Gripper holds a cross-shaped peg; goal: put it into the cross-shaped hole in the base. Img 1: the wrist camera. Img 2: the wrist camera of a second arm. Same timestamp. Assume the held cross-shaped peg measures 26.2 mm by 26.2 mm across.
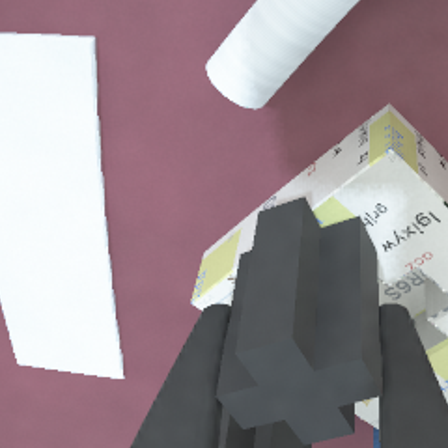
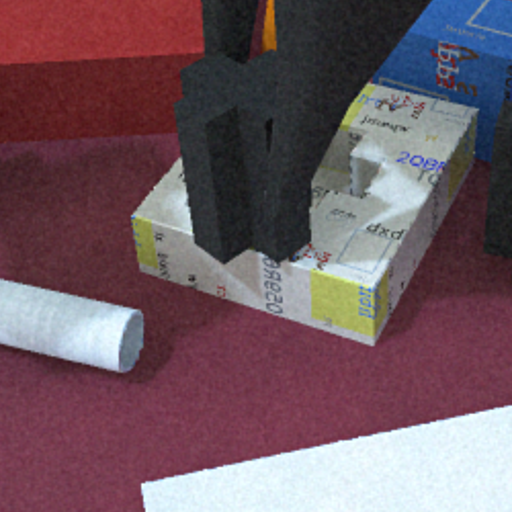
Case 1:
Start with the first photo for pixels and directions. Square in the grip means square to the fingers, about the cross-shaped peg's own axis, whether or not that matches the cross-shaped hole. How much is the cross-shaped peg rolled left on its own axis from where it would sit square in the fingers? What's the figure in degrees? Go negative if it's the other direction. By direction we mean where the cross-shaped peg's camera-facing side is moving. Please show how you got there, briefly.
Across its leading end, its midline runs from [250, 270] to [368, 234]
Square in the fingers, that would run from [244, 254] to [372, 251]
So it's rolled about 20° left
Final answer: 20
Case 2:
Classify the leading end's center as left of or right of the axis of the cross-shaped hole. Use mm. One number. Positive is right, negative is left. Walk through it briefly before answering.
Leading end at [308, 252], cross-shaped hole at [385, 320]
Gap along the axis ≈ 1.2 mm
Pushed straight in, it lands at [308, 248]
Its miss has a component of 79.2 px left
Scale that way ≈ 4.69 px/mm
Offset = 79.2 / 4.69 = 16.9 mm
Final answer: -16.9
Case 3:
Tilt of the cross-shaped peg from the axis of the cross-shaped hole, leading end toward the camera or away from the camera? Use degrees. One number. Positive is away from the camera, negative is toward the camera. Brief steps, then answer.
Leading end at [308, 252]
30 mm back along its center line: [300, 363]
If it were straight, that would be at [296, 364]
The difference has a component of 1.5 px toward the camera
At about 3.8 px/mm, that's 1.5 / 3.8 = 0.4 mm
Its rear end leans asin(0.4 / 30) = 1° that way, so its leading end points away from the camera
Final answer: 1
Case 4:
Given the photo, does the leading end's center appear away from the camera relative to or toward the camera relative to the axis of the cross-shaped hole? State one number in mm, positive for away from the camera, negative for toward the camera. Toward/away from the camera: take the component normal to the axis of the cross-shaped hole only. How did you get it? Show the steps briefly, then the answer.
The first photo: leading end at [308, 252], cross-shaped hole at [385, 320]
The second photo: leading end at [254, 224], cross-shaped hole at [312, 161]
Let g be the gap along the axis, d the offset away from the first photo's camera, and s the offset to the right in the first photo
s ≈ -16.9 mm
In the first photo it looks -14.0 mm out along the axis: 0.71 g + 0.7 d + 0.05 s = -14.0
In the second photo it looks -13.3 mm across the axis (right is positive): 0.94 d - 0.33 s = -13.3
Solving: g = 1.3 mm, d = -20.1 mm
Final answer: -20.1
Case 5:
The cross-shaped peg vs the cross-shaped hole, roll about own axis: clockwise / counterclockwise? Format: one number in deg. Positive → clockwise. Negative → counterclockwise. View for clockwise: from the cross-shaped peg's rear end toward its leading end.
22
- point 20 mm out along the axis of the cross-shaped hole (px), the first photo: [385, 390]
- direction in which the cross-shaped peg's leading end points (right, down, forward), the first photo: [-0.02, -0.70, 0.71]
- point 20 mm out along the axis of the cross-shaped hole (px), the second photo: [310, 92]
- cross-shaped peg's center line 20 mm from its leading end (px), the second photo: [246, 153]
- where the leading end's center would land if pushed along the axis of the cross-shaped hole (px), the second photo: [254, 228]
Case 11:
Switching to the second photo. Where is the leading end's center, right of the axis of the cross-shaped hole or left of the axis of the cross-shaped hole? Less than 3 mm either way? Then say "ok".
left
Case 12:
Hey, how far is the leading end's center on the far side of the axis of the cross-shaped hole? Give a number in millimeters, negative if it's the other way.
-22.1
